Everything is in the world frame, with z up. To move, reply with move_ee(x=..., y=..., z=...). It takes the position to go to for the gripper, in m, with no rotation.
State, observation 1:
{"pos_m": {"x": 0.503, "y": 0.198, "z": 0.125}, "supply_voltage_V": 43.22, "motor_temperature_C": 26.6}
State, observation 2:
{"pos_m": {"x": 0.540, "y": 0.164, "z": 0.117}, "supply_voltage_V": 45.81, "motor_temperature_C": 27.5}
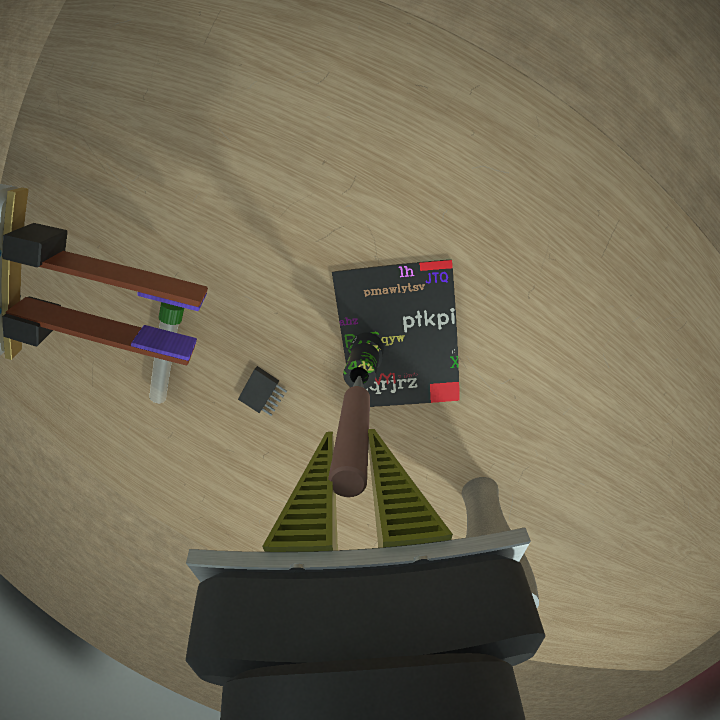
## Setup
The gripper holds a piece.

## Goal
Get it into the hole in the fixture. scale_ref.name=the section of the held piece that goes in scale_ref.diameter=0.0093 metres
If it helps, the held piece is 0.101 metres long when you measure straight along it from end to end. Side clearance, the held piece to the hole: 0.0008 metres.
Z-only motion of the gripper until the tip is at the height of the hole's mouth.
move_ee(x=0.540, y=0.164, z=0.117)
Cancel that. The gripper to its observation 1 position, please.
move_ee(x=0.503, y=0.198, z=0.125)
